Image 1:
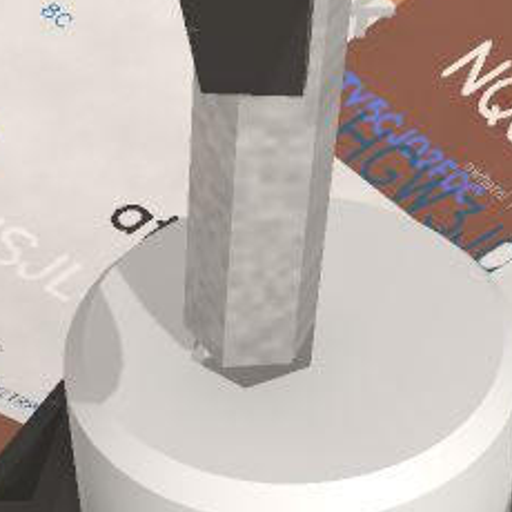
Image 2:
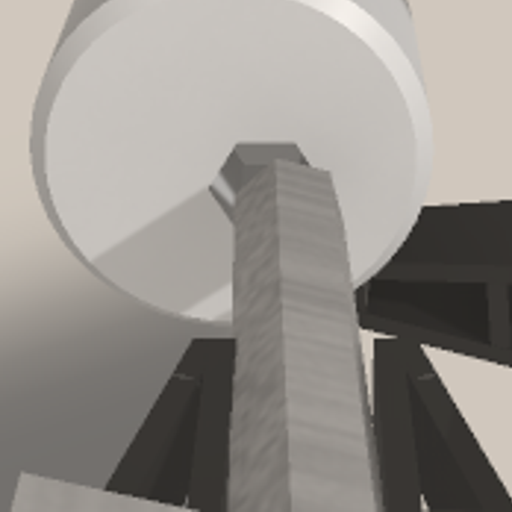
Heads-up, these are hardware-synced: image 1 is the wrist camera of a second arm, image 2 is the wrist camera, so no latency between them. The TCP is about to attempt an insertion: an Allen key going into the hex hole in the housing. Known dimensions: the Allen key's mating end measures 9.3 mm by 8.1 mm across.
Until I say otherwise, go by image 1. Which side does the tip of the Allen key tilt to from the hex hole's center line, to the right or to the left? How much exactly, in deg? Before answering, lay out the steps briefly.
Tip at (249, 327)
10 mm back along its center line: (258, 212)
If it were straight, that would be at (245, 208)
The difference has a component of 13.2 px to the right
At about 15.12 px/mm, that's 13.2 / 15.12 = 0.9 mm
Its rear end leans asin(0.9 / 10) = 5° that way, so its tip points to the left
Answer: left, 5°
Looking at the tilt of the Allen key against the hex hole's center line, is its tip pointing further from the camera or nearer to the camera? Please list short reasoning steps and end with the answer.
If it were straight, the Allen key would be seen about 49° from end-on
It's seen about 46° from end-on
Its rear end leans 49 - 46 = 3° nearer to the camera, so its tip points further from the camera
Answer: further
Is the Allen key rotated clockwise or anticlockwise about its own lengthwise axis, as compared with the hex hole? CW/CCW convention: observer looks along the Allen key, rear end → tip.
clockwise
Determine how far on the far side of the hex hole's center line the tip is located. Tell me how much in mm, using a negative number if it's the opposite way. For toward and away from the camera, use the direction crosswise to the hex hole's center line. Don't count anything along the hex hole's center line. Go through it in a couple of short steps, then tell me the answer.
Image 1: tip at (249, 327), hex hole at (254, 338)
Image 2: tip at (289, 206), hex hole at (266, 188)
Let g be the gap along the axis, d the offset away from image 1's camera, and s the offset to the right in image 1
s ≈ -0.3 mm
In image 1 it looks 0.8 mm out along the axis: 0.75 g + 0.66 d = 0.8
In image 2 it looks 1.9 mm across the axis (right is positive): -0.98 d - 0.21 s = 1.9
Solving: g = 2.7 mm, d = -1.9 mm
Answer: -1.9
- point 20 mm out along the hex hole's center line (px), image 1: (245, 96)
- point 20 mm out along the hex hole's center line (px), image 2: (258, 341)
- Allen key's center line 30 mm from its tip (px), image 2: (303, 435)
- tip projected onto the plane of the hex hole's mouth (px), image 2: (289, 188)
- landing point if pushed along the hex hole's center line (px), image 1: (250, 357)
